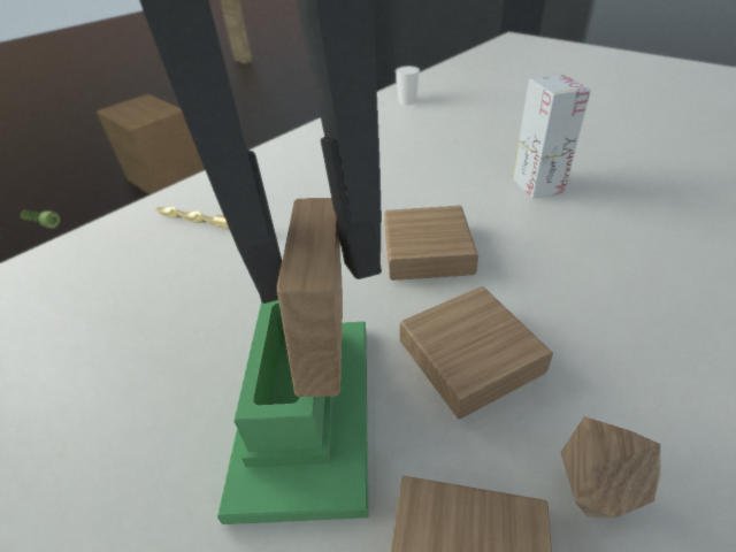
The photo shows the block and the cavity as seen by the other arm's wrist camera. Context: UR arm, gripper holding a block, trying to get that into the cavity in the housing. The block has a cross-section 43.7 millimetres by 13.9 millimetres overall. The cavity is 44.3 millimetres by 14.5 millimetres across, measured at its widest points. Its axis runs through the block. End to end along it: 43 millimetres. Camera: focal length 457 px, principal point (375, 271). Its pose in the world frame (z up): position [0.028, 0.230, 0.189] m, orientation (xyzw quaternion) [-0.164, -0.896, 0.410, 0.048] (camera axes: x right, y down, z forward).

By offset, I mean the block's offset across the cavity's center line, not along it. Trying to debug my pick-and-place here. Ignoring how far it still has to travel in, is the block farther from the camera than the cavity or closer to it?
Closer
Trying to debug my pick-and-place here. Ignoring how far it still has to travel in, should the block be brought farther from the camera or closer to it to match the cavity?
Farther
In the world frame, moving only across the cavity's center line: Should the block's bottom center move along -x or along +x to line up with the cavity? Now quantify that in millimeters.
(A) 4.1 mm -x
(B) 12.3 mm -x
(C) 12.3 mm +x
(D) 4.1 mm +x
C
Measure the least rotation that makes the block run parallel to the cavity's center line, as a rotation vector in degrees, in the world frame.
[0, 4, 0]
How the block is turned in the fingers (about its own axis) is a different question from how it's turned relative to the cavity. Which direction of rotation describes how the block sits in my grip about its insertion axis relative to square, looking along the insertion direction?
Clockwise
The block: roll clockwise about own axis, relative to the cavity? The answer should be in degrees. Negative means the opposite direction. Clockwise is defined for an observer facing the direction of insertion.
-1
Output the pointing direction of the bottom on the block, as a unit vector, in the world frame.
[0.07, 0.00, -1.00]
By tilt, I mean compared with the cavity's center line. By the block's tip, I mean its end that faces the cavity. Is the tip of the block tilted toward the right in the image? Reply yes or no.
no
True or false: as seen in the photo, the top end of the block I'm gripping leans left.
False
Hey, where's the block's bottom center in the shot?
(321, 342)
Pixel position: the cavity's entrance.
(284, 348)
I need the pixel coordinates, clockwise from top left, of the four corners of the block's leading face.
(305, 297), (343, 297), (340, 396), (293, 397)
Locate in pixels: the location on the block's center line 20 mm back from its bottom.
(317, 299)
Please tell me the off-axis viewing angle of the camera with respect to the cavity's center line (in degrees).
41
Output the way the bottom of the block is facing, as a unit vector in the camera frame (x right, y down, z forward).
[-0.01, 0.76, 0.64]
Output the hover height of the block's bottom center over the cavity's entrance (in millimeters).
3.2
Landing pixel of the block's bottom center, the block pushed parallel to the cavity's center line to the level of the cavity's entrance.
(322, 348)
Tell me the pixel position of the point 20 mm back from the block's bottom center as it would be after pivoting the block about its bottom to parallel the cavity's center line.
(312, 300)
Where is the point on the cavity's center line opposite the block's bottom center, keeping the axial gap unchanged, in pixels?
(282, 342)
